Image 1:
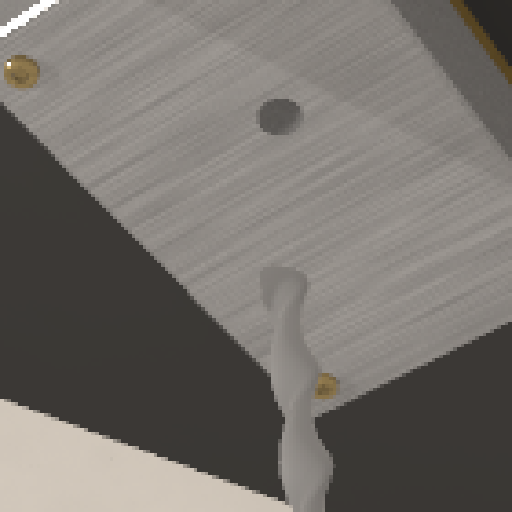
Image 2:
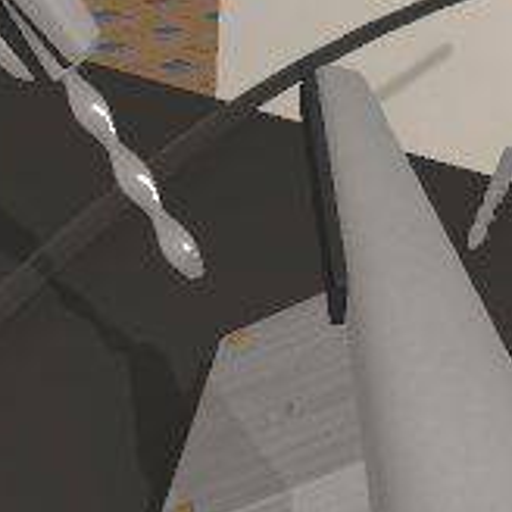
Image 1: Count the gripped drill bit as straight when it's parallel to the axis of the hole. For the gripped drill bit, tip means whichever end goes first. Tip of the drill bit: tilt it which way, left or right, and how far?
4° to the right
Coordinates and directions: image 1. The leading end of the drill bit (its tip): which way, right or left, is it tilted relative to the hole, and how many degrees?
Left, 4°
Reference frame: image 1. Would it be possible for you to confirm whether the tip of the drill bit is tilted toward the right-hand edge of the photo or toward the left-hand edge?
It is tilted toward the left-hand edge.
